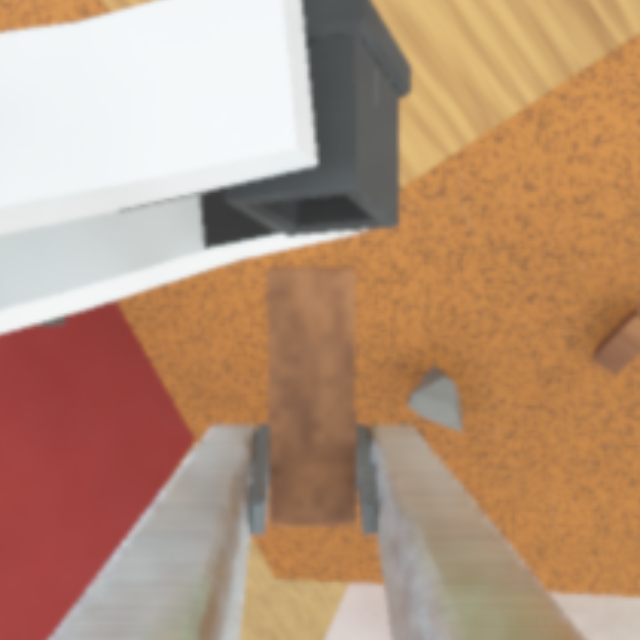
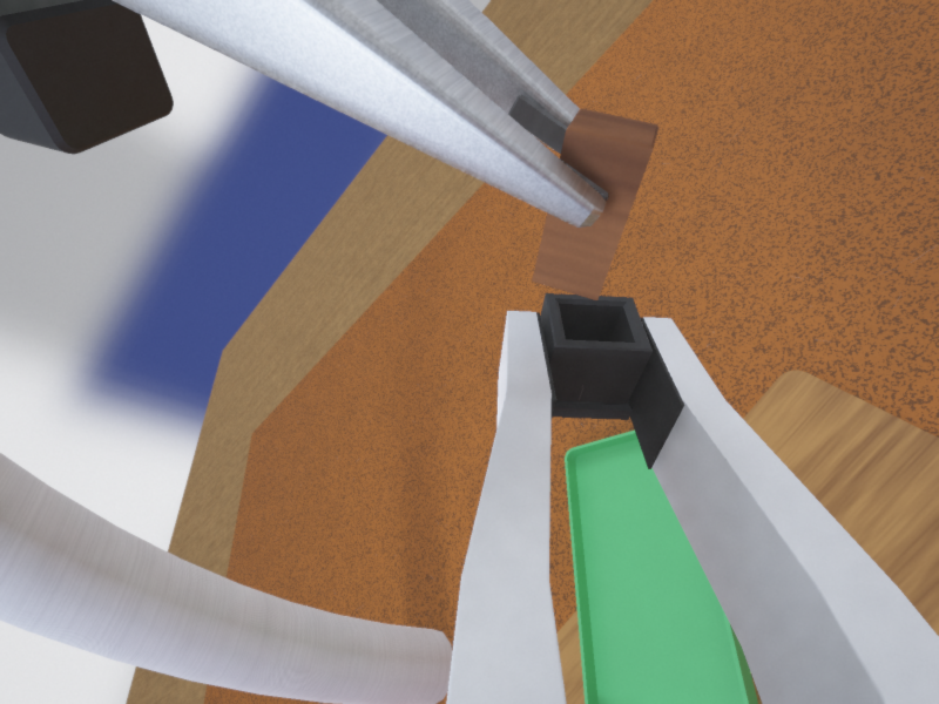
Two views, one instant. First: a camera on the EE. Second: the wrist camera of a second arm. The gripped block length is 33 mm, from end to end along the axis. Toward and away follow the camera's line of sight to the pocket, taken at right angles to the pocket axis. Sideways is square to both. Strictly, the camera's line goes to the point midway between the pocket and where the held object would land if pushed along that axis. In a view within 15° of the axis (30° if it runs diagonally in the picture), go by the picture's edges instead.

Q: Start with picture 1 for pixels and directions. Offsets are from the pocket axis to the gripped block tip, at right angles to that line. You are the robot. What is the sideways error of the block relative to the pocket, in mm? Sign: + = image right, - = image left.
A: -1.0 mm

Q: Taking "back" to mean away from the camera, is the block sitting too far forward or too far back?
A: too far forward
